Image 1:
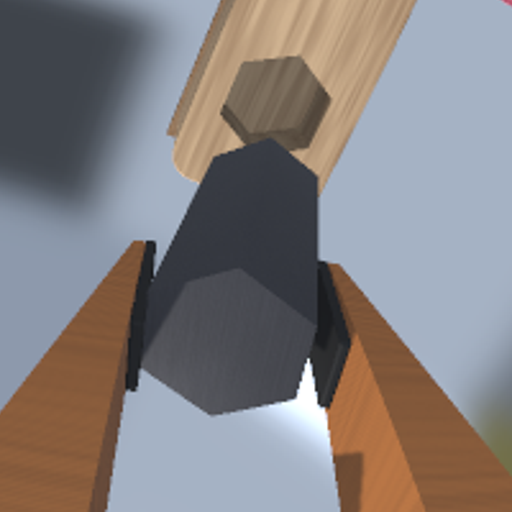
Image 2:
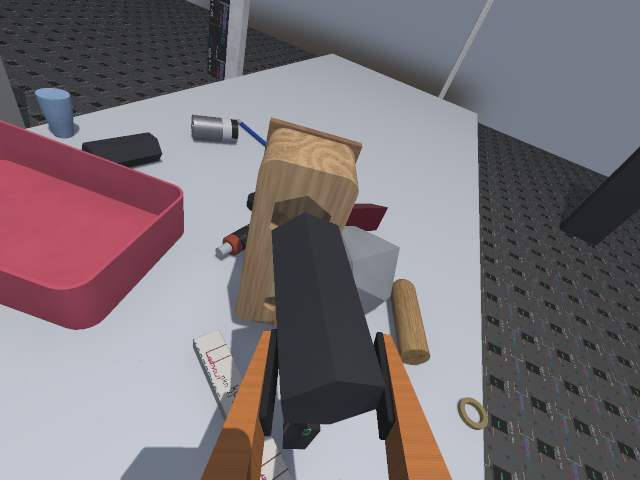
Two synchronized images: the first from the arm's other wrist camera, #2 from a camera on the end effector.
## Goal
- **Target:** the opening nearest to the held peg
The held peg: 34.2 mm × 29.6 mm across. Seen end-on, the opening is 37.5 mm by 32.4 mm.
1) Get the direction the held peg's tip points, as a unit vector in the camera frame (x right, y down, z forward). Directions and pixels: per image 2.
[-0.14, -0.69, 0.71]
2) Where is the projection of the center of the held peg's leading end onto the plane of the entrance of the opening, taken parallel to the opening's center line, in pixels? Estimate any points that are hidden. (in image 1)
(253, 148)
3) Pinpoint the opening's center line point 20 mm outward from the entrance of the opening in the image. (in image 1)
(283, 126)
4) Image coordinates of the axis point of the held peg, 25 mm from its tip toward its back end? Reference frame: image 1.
(251, 233)
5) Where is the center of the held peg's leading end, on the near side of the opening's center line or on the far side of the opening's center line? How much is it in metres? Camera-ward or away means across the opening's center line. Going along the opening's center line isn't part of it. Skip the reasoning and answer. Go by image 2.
0.0161 m to the near side
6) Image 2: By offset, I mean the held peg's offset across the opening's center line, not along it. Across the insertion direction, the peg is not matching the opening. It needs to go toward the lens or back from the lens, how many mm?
Back from the lens, 16.1 mm.
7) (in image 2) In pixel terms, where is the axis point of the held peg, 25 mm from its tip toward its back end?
(312, 283)
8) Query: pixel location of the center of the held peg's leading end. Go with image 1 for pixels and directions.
(260, 194)
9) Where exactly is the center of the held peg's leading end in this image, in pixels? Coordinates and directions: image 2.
(305, 241)
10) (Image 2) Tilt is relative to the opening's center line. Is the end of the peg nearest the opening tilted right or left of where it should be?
left
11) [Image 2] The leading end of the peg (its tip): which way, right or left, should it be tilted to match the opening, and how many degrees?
Right, 10°
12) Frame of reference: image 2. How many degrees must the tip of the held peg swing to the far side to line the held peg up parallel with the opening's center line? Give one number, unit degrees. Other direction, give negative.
1
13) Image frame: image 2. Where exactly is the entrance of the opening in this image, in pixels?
(299, 222)
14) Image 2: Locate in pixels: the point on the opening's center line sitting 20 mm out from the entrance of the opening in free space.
(297, 245)
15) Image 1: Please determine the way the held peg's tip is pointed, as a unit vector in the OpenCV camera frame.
[0.16, -0.35, 0.92]
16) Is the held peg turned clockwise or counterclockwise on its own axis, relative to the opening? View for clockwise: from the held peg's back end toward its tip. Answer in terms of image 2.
Counterclockwise
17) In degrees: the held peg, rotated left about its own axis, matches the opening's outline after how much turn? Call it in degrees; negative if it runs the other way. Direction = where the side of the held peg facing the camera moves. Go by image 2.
-14
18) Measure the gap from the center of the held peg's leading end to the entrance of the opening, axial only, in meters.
0.0351
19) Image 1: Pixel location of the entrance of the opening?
(276, 106)
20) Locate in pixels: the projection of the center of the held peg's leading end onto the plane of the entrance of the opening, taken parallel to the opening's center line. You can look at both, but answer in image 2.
(308, 199)
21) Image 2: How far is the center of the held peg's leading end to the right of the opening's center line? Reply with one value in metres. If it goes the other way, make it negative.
0.0038
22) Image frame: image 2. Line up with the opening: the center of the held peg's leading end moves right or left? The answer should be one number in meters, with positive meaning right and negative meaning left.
-0.0038
